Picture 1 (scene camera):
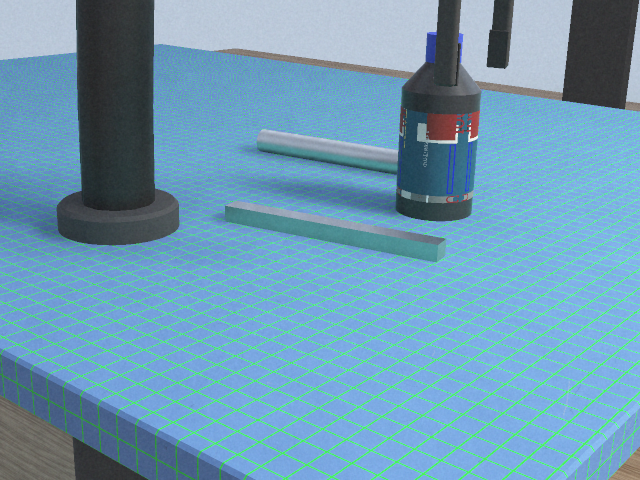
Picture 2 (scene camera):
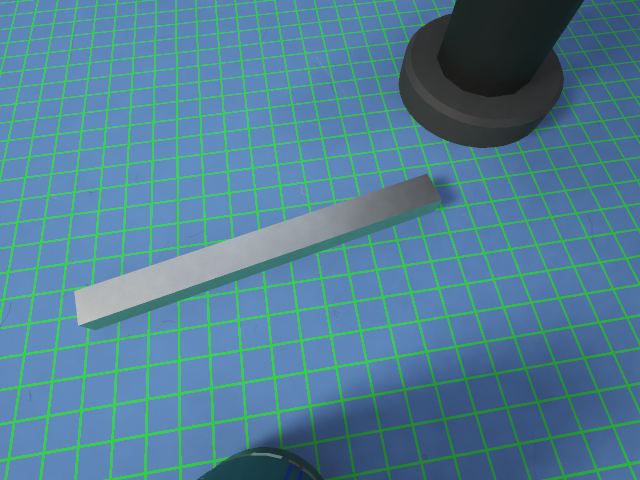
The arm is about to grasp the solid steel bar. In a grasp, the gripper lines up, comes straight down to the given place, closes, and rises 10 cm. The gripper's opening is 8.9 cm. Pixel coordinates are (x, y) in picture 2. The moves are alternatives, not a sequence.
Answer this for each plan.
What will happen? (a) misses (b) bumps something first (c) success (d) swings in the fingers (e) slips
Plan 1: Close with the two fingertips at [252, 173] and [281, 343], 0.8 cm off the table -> c
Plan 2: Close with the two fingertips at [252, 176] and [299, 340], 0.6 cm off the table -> c
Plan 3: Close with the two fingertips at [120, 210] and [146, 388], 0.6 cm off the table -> c
